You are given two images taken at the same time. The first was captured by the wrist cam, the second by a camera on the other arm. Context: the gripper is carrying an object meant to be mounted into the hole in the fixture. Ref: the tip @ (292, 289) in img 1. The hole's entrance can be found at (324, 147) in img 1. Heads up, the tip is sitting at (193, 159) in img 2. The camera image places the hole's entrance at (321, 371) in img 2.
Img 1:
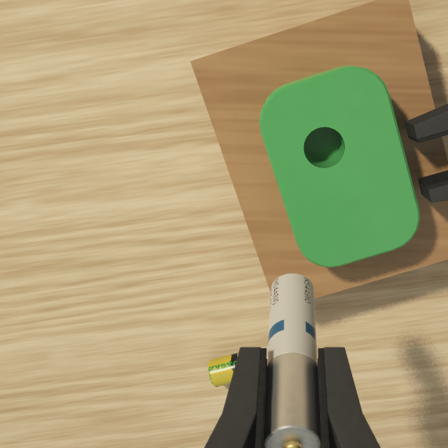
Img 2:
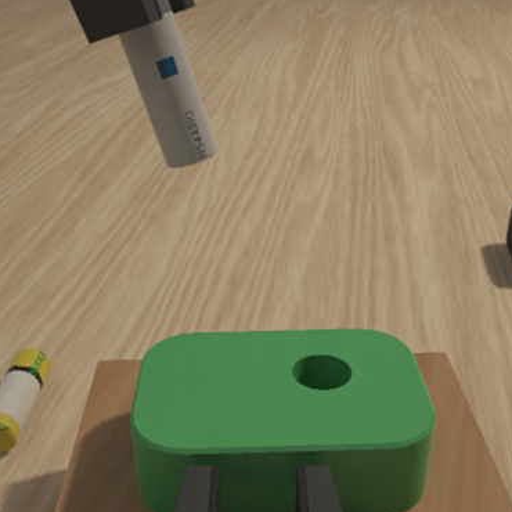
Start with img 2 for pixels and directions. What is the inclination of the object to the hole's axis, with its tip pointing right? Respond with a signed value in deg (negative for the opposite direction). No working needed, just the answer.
17

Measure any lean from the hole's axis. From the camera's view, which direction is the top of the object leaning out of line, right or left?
Left

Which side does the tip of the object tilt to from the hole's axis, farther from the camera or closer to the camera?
Closer

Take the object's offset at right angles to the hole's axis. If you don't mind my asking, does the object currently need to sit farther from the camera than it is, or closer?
closer
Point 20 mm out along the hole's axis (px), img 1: (329, 159)
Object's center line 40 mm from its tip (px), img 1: (292, 427)
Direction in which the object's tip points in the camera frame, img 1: [0.00, -0.55, 0.84]
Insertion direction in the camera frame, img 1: [-0.01, -0.27, 0.96]
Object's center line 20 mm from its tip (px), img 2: (156, 54)
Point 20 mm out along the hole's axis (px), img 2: (325, 284)
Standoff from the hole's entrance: 38.6 mm
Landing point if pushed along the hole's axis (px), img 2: (203, 326)
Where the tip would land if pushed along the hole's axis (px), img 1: (290, 241)

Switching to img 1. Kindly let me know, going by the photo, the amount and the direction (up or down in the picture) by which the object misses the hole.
Down, 28.8 mm

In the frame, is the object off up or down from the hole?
down
